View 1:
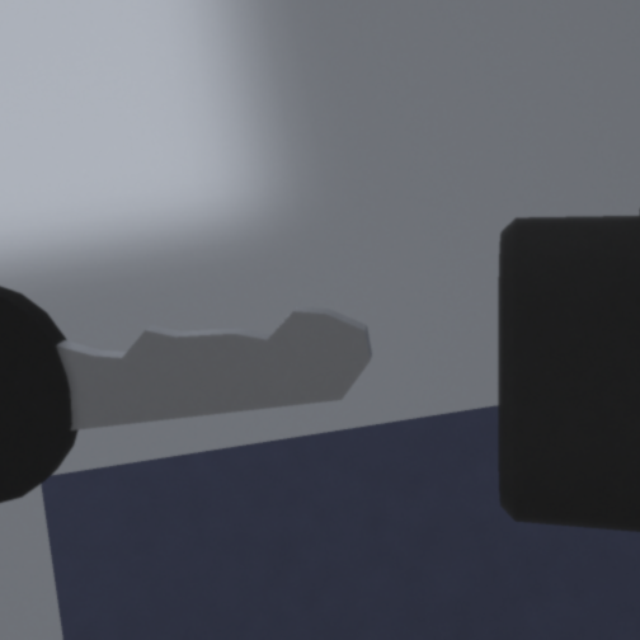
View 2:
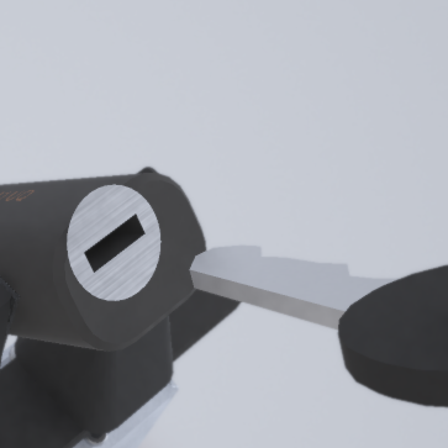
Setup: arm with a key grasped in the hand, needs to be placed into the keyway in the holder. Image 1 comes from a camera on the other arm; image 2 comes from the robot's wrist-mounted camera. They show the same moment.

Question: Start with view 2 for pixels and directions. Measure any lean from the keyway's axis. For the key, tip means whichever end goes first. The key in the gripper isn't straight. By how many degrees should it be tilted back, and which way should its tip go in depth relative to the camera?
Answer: 5.8°, tip toward the camera

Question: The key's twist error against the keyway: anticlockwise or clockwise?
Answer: The twist error is clockwise.

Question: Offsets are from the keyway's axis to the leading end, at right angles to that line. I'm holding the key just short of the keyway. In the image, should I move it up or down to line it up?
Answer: up

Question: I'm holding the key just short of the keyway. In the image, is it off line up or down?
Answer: down

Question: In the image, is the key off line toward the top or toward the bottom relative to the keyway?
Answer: Toward the bottom

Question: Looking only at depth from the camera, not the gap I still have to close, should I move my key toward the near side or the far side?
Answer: Toward the near side.

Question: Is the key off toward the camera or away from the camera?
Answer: away from the camera

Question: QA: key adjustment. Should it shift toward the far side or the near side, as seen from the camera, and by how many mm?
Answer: Near side, 5.6 mm

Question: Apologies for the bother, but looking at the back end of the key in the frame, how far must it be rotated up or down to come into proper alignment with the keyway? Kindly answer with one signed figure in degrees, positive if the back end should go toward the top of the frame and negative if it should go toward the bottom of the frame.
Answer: +7.4°
